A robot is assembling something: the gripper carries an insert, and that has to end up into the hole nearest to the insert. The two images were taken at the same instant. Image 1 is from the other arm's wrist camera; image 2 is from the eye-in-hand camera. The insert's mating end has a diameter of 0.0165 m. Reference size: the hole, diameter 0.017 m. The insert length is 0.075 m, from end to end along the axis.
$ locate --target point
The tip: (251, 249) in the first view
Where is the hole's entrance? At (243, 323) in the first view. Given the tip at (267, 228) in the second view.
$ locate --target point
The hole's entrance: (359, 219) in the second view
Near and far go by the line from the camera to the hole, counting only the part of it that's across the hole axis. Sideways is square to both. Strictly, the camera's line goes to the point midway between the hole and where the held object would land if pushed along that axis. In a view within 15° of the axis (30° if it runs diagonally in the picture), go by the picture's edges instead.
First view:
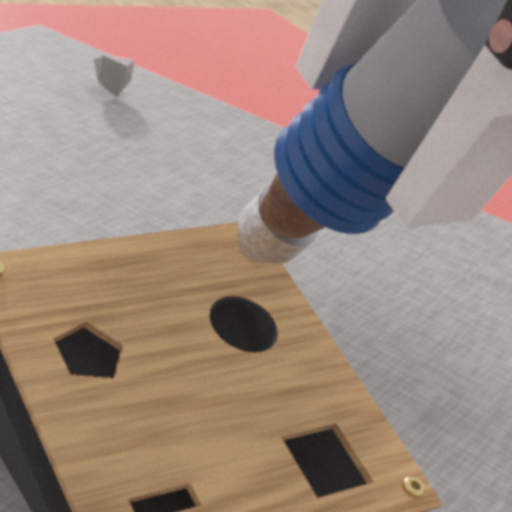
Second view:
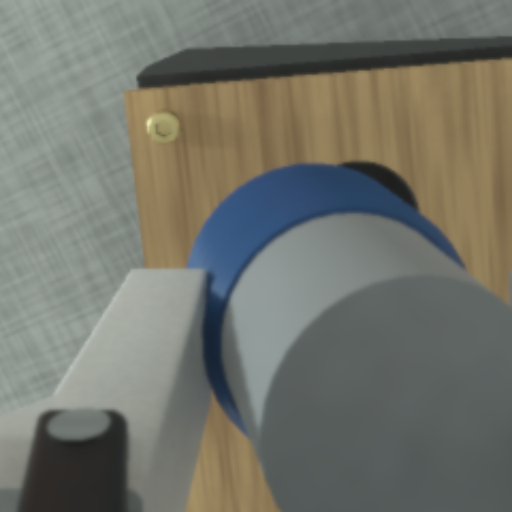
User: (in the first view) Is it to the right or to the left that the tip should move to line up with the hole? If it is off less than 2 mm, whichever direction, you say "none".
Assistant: right
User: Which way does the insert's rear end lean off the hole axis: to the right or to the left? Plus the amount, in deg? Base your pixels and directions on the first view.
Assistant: right, 13 degrees
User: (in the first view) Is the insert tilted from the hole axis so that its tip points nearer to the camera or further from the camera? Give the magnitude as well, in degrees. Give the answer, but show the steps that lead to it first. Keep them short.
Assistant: If it were straight, the insert would be seen about 52° from end-on
It's seen about 47° from end-on
Its rear end leans 52 - 47 = 5° nearer to the camera, so its tip points further from the camera
Final answer: further, 5 degrees
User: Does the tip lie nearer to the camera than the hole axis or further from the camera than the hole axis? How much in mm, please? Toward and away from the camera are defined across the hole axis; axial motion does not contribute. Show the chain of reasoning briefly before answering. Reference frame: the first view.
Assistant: The first view: tip at (251, 249), hole at (243, 323)
The second view: tip at (267, 228), hole at (359, 219)
Let g be the gap along the axis, d the offset away from the first view's camera, and s the offset to the right in the first view
s ≈ -7.8 mm
In the first view it looks 16.1 mm out along the axis: 0.74 g + 0.67 d + 0.02 s = 16.1
In the second view it looks 1.3 mm out along the axis: 0.29 g - 0.7 d - 0.65 s = 1.3
Solving: g = 12.4 mm, d = 10.5 mm
Final answer: further, 10.5 mm
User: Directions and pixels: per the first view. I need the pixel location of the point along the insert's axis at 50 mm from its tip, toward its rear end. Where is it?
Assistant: (396, 116)
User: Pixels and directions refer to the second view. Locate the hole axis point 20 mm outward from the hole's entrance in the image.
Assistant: (359, 263)
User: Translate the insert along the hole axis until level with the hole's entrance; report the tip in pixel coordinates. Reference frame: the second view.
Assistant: (273, 203)
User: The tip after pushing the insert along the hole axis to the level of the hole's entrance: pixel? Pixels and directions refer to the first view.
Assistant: (231, 283)
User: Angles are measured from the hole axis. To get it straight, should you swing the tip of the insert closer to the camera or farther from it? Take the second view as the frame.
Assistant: closer
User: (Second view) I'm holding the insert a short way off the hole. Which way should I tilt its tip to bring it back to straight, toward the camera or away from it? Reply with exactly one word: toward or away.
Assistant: toward
